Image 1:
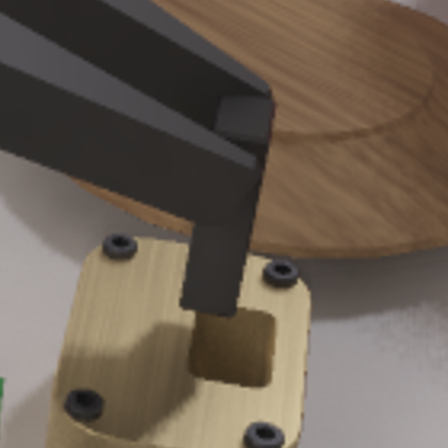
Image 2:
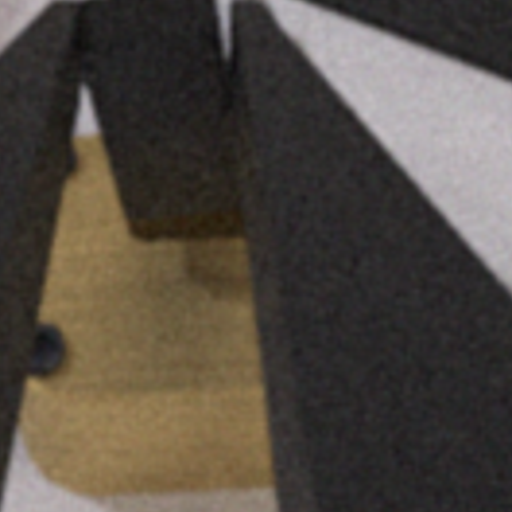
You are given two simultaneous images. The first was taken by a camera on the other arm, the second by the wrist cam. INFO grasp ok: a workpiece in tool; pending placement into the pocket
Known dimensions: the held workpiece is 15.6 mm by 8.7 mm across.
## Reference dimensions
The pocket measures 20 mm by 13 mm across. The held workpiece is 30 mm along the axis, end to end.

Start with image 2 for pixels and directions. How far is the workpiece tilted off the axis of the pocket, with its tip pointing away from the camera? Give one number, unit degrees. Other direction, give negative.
0
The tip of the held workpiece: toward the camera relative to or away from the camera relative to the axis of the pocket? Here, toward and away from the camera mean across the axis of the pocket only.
Toward
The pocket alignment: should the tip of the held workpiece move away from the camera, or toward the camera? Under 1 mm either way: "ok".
Away
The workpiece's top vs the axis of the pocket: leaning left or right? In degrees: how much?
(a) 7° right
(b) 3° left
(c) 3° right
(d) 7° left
d
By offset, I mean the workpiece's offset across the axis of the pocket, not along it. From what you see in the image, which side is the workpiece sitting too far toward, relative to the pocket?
The left
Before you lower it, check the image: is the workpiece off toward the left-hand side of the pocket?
Yes
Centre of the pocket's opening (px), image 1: x=232, y=344
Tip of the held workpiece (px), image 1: x=210, y=291
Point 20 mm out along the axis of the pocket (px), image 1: x=254, y=242
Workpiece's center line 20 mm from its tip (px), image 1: x=232, y=177
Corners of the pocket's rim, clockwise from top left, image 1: x=197, y=299, x=278, y=313, x=270, y=391, x=184, y=376
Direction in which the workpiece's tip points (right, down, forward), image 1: [-0.04, 0.85, 0.52]
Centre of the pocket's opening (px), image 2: x=200, y=196
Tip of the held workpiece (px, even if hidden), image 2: x=186, y=188
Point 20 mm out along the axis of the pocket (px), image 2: x=197, y=91
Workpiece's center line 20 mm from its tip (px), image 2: x=160, y=77
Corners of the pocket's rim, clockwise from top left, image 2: x=127, y=159, x=268, y=153, x=279, y=236, x=125, y=242
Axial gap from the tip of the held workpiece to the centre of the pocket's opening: 8 mm
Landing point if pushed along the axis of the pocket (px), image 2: x=187, y=229
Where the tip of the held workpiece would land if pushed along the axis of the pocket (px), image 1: x=202, y=331
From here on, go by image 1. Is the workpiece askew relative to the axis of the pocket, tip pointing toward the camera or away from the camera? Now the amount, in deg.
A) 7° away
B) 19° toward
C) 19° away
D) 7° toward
D
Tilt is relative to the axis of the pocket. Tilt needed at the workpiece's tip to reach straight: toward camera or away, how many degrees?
Away, 7°
